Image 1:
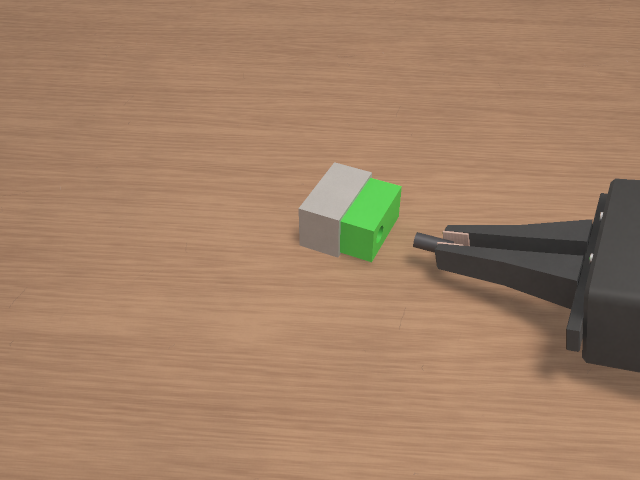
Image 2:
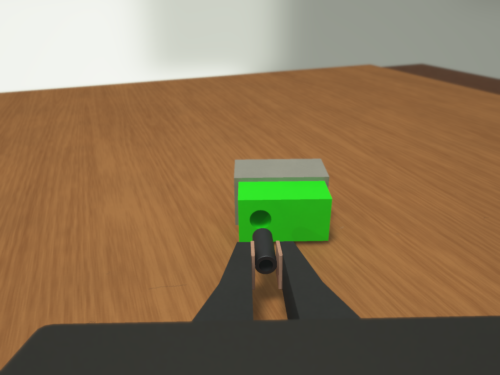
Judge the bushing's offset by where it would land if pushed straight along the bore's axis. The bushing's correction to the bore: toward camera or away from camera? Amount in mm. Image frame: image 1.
Away from camera, 3 mm.
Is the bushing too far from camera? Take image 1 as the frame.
No
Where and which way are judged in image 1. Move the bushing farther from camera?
Yes
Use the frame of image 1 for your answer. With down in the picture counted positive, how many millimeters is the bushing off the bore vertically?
-3 mm
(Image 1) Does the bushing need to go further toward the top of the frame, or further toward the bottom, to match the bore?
Further toward the bottom
